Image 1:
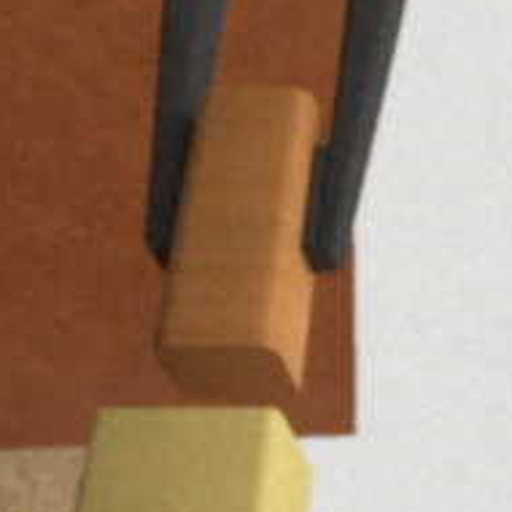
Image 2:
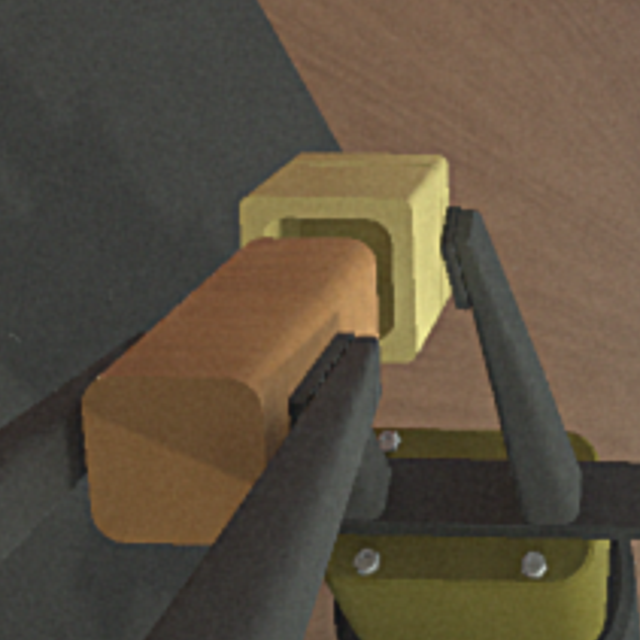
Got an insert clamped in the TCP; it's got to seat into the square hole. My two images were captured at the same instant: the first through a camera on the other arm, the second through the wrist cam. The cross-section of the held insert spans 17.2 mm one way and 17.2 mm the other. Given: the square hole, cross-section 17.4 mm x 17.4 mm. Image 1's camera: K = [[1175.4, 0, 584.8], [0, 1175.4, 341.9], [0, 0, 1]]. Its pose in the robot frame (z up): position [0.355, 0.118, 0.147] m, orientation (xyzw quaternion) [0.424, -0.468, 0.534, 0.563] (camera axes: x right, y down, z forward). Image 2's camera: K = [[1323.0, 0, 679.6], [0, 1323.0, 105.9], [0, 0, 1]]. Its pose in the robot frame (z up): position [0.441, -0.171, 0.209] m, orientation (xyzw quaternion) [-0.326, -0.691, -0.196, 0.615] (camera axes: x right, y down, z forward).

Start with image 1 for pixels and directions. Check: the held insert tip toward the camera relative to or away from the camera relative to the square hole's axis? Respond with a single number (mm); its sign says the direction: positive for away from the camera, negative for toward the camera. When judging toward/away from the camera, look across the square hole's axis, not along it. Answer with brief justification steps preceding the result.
Image 1: tip at (227, 373), square hole at (210, 443)
Image 2: tip at (309, 302), square hole at (329, 280)
Let g be the gap along the axis, d the offset away from image 1's camera, and s the offset to the right in image 1
s ≈ 0.8 mm
In image 1 it looks 9.8 mm out along the axis: 0.93 g - 0.37 d = 9.8
In image 2 it looks 0.0 mm across the axis (right is positive): -0.86 d + 0.52 s = 0.0
Solving: g = 10.7 mm, d = 0.5 mm
Answer: 0.5

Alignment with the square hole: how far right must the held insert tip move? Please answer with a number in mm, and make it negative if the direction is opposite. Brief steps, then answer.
Tip at (227, 373), square hole at (210, 443)
Gap along the axis ≈ 10.8 mm
Pushed straight in, it lands at (216, 446)
Its miss has a component of 6.5 px right
Scale that way ≈ 7.84 px/mm
Offset = 6.5 / 7.84 = 0.8 mm
Answer: -0.8

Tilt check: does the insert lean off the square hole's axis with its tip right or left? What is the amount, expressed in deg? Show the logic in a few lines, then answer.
Tip at (227, 373)
30 mm back along its center line: (256, 193)
If it were straight, that would be at (256, 193)
The difference has a component of 0.1 px right
At about 6.97 px/mm, that's 0.1 / 6.97 = 0.0 mm
Its rear end leans asin(0.0 / 30) = 0° that way
Answer: 0°
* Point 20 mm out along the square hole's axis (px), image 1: (231, 312)
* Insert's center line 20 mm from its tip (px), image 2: (257, 365)
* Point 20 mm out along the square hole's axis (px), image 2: (282, 335)
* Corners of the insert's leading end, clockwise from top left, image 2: (238, 236), (374, 238), (379, 367), (246, 365)
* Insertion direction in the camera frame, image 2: [0.02, -0.21, 0.98]
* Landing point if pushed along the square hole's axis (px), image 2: (333, 274)

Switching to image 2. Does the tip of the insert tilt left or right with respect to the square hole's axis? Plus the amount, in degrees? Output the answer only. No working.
0°
